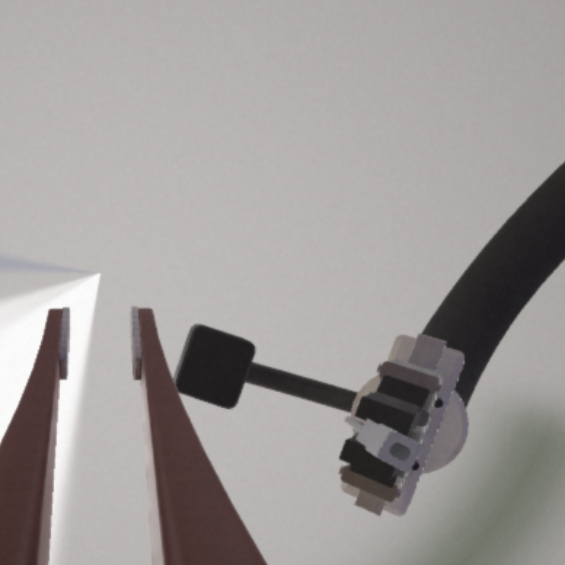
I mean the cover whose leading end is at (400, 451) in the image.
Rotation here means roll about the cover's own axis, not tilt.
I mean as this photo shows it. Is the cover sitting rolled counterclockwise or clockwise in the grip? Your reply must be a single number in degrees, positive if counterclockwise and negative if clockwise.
-9

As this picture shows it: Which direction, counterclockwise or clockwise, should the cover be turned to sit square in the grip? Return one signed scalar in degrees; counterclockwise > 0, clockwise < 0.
+9

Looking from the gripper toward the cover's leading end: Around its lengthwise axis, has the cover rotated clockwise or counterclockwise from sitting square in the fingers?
counterclockwise
